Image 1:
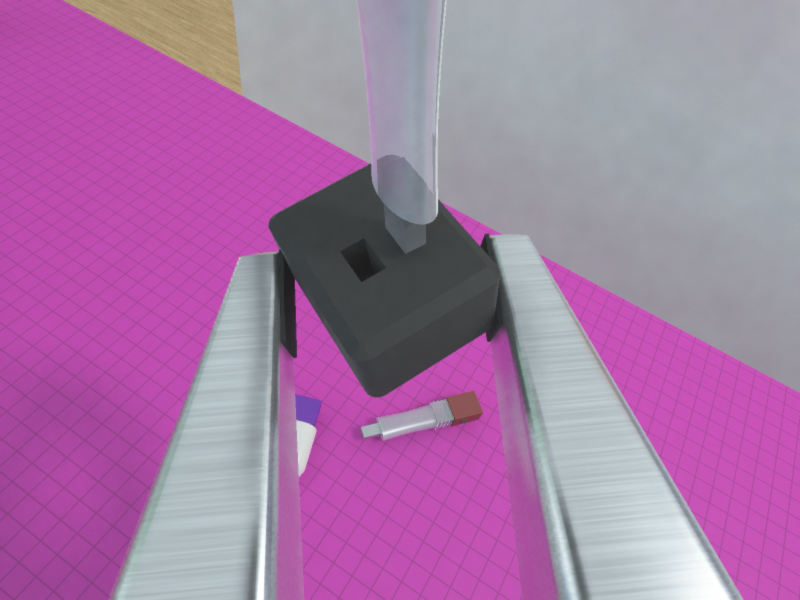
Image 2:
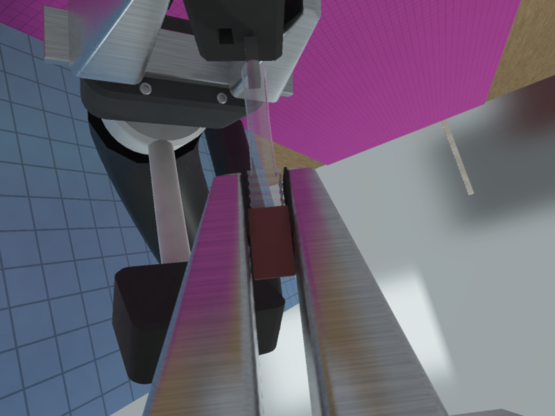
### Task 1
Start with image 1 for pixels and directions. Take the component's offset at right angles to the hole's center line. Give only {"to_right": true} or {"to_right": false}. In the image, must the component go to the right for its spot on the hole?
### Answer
{"to_right": false}
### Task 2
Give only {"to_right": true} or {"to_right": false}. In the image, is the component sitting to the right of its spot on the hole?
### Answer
{"to_right": true}
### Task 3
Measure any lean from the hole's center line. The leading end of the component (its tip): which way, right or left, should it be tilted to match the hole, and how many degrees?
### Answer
Right, 4°
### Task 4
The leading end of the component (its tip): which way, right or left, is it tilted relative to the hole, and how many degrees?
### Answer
Left, 4°
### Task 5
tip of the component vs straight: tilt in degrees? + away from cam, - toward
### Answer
-2°
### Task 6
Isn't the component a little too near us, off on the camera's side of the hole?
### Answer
No
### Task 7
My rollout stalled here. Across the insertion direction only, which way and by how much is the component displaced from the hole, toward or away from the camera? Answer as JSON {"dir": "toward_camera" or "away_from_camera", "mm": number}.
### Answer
{"dir": "away_from_camera", "mm": 2}
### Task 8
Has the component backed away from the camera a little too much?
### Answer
Yes
